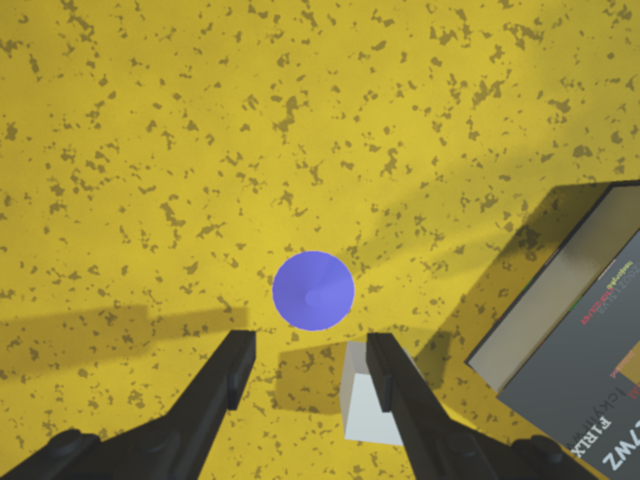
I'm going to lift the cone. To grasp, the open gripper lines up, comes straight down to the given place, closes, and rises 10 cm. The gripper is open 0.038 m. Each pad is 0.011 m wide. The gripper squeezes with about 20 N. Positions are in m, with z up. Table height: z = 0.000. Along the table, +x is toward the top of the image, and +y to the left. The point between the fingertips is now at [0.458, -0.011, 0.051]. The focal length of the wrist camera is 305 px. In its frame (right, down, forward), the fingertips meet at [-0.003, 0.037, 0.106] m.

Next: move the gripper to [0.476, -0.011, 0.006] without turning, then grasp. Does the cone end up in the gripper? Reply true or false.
false
